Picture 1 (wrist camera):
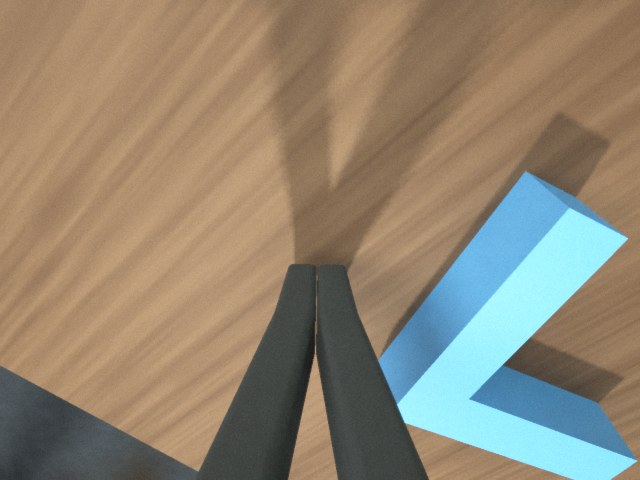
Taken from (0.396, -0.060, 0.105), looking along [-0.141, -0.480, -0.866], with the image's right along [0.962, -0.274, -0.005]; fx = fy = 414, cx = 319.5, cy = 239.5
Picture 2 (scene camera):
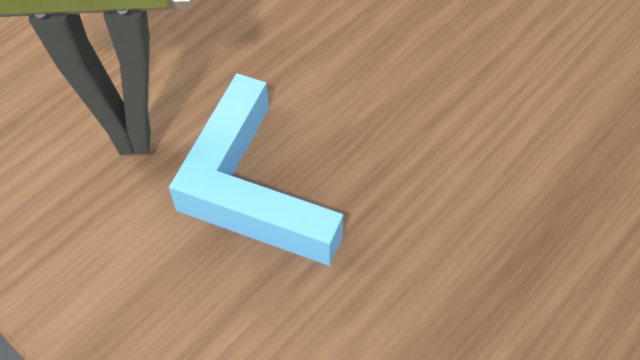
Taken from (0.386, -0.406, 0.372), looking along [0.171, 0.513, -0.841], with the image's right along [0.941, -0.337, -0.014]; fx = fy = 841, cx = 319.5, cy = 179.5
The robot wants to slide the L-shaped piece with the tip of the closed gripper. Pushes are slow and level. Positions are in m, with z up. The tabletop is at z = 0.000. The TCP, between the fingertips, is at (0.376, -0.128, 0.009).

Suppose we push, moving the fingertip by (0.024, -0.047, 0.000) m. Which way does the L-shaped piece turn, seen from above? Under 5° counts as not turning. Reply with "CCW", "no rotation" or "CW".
CCW

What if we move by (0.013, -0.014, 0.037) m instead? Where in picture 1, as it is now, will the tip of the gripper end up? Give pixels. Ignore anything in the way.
(390, 427)

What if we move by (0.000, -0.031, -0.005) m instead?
(342, 351)
